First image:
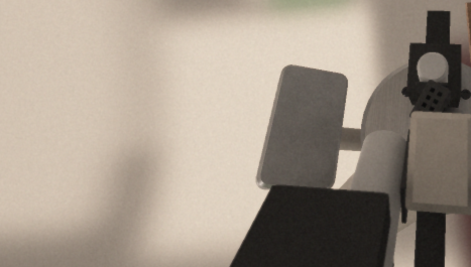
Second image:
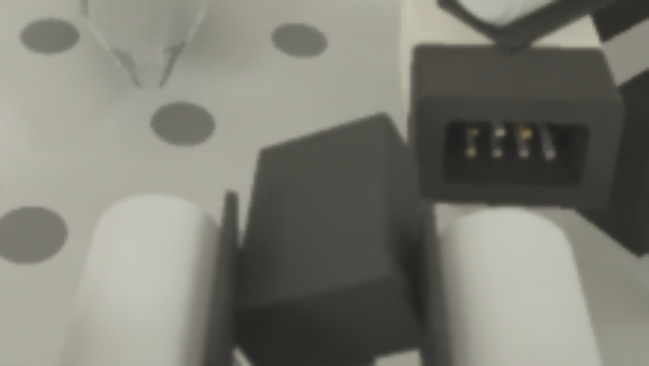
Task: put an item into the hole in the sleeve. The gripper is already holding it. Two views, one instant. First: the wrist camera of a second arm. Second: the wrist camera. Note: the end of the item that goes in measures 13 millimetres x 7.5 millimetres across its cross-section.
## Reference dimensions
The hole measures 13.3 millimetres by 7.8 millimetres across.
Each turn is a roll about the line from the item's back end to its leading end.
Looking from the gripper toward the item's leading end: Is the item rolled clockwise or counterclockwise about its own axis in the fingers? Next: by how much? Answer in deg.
27° counterclockwise
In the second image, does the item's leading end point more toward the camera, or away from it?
away
